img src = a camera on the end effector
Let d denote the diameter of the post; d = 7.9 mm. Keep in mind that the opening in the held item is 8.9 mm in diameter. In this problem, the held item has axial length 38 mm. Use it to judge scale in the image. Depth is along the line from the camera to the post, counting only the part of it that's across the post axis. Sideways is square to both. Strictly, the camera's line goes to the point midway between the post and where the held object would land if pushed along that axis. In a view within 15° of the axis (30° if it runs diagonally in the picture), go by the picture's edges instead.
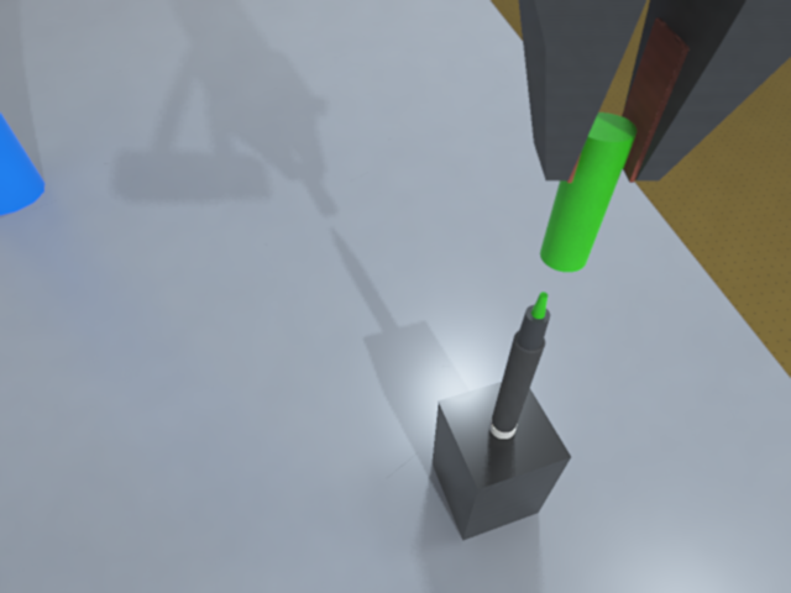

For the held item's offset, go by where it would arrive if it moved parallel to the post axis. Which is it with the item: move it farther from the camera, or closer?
Move it closer to the camera, 5 mm.
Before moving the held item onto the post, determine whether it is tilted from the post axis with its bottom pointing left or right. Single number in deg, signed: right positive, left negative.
0.0
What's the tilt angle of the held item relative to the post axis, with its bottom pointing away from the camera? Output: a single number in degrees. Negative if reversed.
0.0
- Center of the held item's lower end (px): [562, 257]
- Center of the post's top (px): [543, 294]
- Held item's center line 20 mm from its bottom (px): [583, 195]
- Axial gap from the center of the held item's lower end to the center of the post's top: 11 mm
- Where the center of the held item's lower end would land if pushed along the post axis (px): [553, 284]
